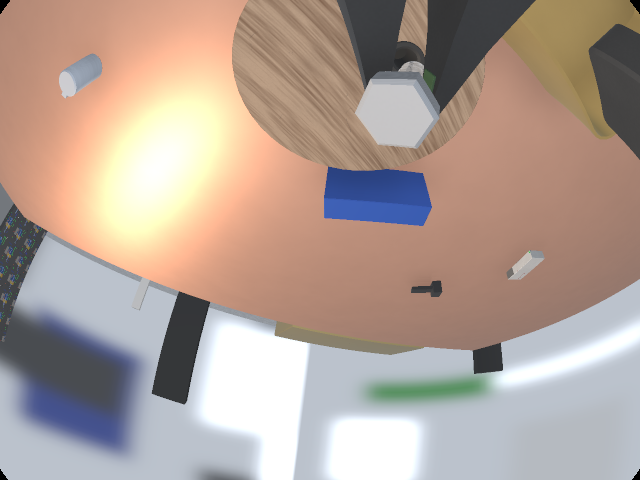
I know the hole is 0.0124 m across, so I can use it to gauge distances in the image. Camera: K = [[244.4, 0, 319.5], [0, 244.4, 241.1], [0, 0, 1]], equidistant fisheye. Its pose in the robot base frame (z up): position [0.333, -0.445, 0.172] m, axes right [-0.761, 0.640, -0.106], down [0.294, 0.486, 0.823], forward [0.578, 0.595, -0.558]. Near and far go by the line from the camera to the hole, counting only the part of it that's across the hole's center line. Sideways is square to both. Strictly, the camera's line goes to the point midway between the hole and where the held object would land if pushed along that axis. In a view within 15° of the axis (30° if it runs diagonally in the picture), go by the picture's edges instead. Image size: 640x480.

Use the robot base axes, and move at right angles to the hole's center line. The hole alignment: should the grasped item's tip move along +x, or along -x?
-x
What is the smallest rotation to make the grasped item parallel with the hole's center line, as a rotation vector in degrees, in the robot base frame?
[-12, -13, 0]
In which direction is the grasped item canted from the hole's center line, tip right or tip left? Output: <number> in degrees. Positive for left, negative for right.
-11
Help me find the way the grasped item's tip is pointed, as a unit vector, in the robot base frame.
[-0.22, 0.20, -0.95]
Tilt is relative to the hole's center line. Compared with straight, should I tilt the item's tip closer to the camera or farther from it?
Closer to the camera.
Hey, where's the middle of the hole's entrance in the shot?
(405, 60)
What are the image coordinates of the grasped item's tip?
(414, 73)
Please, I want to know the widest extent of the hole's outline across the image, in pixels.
24
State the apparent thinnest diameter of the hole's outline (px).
22
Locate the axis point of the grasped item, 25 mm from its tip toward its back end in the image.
(408, 87)
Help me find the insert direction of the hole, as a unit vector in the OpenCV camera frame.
[0.11, -0.82, 0.56]
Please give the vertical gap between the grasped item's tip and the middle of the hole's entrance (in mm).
23
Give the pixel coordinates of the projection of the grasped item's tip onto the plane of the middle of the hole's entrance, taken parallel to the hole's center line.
(404, 61)
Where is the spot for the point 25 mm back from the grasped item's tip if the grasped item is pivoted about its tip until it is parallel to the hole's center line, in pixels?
(429, 94)
